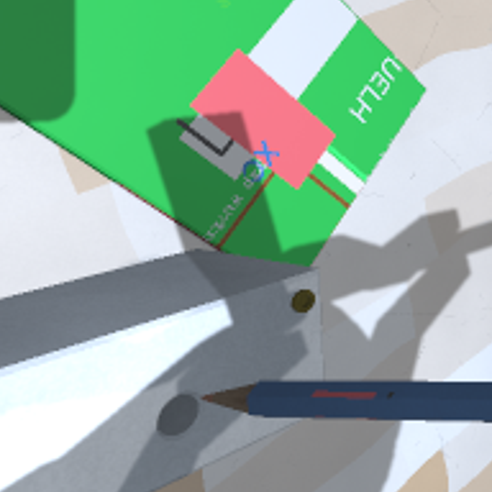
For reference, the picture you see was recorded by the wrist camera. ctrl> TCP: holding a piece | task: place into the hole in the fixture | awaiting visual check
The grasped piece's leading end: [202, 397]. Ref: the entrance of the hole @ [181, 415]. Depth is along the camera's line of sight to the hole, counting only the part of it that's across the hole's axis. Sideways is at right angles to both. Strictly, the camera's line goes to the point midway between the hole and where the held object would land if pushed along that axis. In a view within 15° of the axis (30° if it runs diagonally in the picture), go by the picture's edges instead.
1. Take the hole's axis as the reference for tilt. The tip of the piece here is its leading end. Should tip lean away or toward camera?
away
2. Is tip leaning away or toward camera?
toward
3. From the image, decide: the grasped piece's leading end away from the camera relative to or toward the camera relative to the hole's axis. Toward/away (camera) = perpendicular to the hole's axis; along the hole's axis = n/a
toward
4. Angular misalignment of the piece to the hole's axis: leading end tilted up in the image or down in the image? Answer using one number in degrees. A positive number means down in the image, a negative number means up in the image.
10
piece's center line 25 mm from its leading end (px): [308, 399]
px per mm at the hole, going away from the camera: 4.6
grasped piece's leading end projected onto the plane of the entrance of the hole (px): [180, 391]
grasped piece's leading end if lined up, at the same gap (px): [203, 422]
